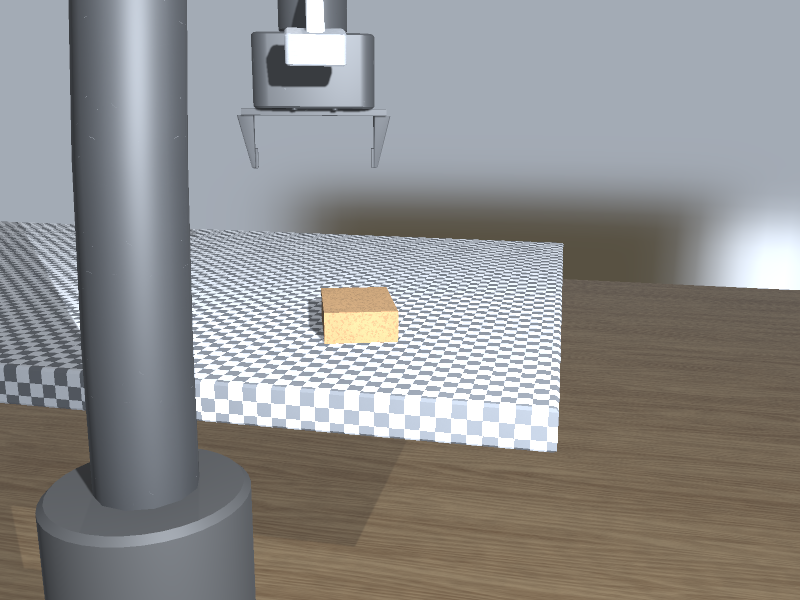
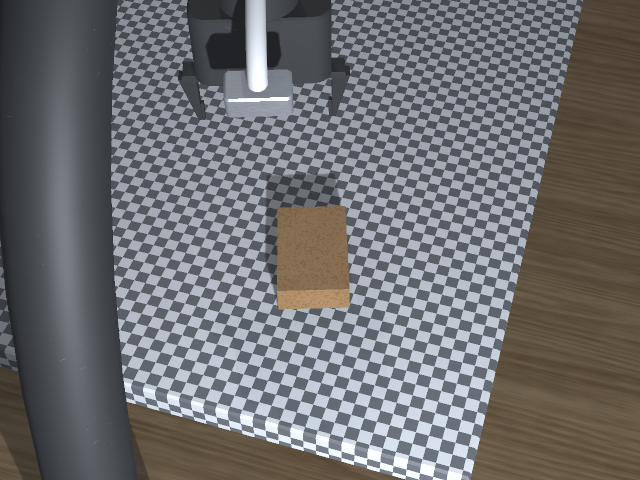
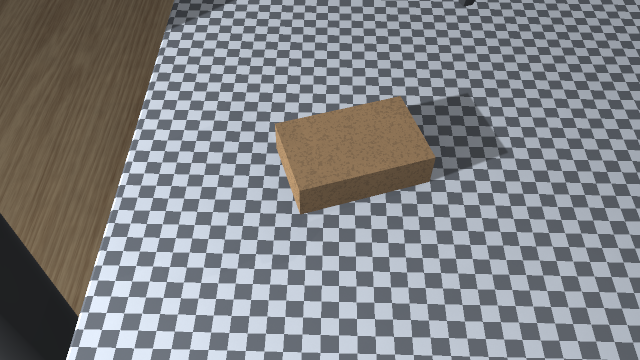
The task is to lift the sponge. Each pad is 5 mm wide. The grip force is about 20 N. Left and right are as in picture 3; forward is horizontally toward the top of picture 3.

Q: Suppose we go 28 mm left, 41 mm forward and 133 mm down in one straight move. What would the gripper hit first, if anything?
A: The sponge
